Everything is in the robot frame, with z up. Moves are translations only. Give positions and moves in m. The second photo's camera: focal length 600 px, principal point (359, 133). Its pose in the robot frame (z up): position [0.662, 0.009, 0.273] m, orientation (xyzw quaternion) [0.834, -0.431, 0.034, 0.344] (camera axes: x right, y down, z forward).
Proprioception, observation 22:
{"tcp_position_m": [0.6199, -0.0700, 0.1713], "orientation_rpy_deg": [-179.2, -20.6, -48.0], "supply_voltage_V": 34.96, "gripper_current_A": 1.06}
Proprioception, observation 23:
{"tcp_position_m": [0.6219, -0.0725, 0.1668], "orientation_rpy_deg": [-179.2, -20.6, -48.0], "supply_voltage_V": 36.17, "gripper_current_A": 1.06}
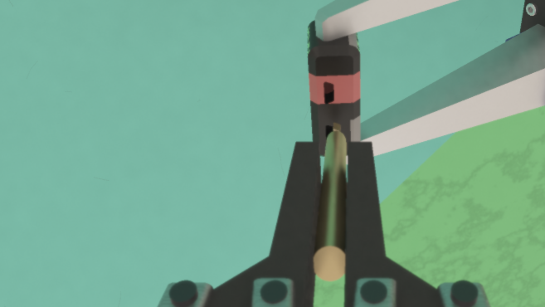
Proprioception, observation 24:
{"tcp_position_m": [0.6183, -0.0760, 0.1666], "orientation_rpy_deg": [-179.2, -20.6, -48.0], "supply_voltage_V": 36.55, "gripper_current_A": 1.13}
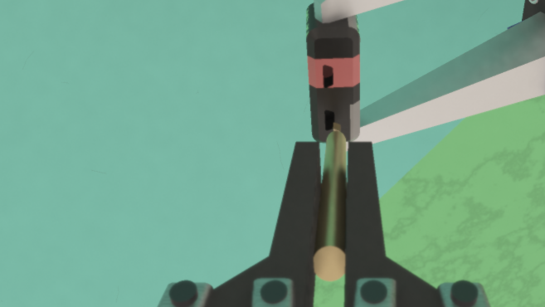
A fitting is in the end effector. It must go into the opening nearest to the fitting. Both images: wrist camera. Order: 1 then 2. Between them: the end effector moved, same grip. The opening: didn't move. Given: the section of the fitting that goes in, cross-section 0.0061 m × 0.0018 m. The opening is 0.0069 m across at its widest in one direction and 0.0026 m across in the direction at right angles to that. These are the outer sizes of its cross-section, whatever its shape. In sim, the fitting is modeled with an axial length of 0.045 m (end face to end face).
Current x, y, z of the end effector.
[0.6183, -0.0760, 0.1666]
